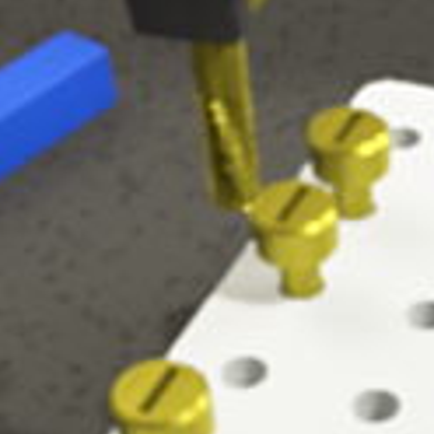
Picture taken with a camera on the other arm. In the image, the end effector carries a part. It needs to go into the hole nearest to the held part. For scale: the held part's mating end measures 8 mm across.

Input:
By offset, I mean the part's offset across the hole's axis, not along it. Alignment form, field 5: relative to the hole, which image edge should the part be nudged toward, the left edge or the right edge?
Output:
Left edge

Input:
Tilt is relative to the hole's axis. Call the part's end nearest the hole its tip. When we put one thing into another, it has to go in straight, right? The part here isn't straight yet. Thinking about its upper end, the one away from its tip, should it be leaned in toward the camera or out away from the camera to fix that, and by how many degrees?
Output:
In toward the camera, 5 degrees.

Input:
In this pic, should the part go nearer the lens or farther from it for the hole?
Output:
Nearer
